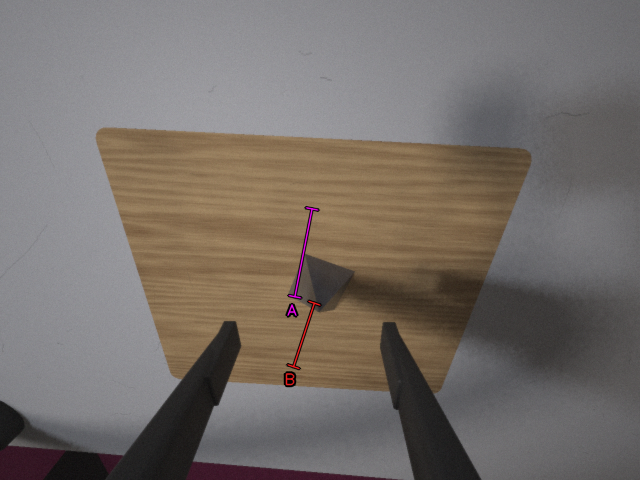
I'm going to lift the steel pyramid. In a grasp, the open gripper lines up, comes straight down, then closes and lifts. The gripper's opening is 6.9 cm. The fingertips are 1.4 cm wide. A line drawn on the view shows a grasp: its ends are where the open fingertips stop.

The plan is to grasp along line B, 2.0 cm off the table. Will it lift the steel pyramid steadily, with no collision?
No.
